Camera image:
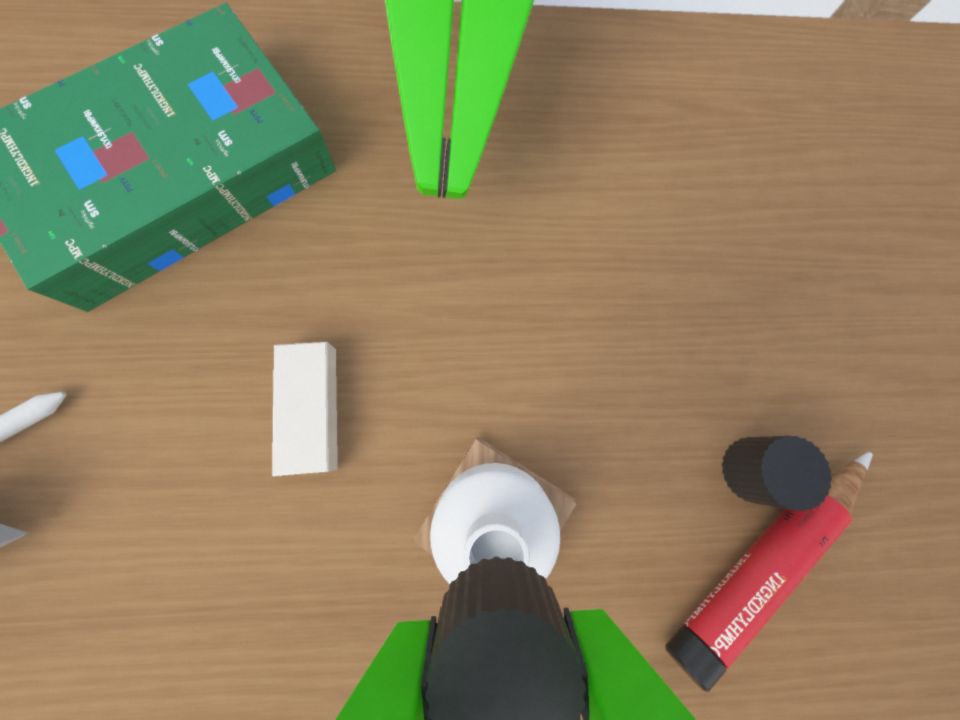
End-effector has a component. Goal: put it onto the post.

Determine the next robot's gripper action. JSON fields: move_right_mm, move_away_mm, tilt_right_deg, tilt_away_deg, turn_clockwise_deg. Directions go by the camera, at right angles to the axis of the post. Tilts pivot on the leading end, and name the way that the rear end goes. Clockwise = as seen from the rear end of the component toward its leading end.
{"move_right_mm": 0.1, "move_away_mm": 0.0, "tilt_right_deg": -1, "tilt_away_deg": 0, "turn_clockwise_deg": 0}

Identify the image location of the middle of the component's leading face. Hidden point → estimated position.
(499, 619)

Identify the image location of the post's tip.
(496, 558)

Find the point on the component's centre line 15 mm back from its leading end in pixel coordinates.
(503, 660)

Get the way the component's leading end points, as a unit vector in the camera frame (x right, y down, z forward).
[0.00, 0.08, 1.00]

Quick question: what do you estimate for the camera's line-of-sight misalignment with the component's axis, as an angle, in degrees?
26 deg

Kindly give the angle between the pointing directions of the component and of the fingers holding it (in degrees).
13 deg

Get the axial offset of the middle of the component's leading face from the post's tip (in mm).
35.7 mm

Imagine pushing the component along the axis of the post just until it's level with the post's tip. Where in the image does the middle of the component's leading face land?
(496, 558)

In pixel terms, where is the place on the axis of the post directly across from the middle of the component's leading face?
(500, 619)

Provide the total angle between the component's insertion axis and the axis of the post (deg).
1 deg
